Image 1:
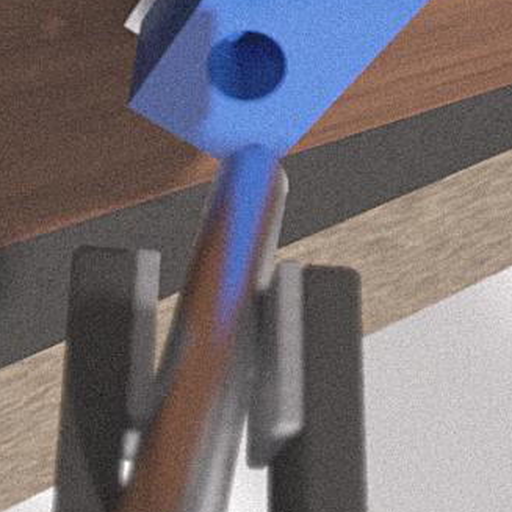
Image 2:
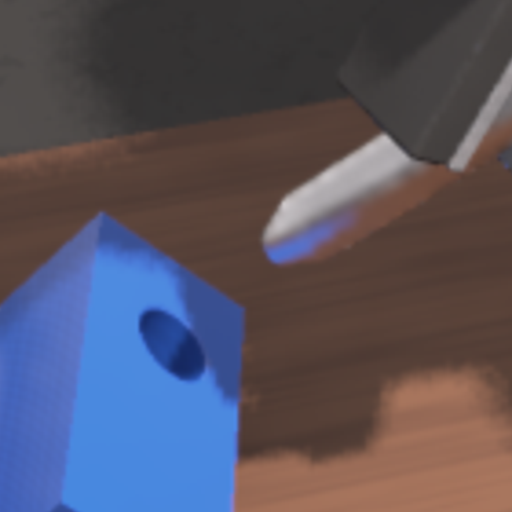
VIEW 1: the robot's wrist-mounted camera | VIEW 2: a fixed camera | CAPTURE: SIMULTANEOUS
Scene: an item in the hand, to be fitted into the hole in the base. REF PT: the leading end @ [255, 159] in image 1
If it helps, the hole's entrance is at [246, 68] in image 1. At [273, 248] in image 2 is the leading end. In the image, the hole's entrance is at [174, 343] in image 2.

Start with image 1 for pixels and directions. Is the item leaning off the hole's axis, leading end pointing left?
No

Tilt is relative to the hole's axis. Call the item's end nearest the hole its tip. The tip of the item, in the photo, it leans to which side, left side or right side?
right

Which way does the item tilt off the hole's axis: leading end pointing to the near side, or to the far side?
Far side

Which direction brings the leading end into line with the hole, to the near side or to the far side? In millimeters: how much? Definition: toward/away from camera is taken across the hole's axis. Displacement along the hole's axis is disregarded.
0 mm

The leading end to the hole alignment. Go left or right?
Left

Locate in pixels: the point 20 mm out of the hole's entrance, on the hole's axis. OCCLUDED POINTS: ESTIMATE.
[245, 149]

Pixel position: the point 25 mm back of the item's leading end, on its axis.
[228, 273]

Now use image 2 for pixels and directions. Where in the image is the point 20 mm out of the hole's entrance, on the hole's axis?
[271, 259]

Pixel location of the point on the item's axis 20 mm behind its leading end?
[394, 172]

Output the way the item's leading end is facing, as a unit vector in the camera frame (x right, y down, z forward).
[-0.75, 0.51, 0.42]

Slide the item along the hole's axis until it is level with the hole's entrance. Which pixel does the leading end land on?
[166, 341]

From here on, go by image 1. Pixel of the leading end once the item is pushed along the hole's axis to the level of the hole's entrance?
[256, 69]

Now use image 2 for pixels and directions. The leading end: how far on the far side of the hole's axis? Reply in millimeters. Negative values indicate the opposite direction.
-1

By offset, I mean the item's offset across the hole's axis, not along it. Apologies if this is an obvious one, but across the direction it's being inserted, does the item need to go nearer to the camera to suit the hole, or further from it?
further
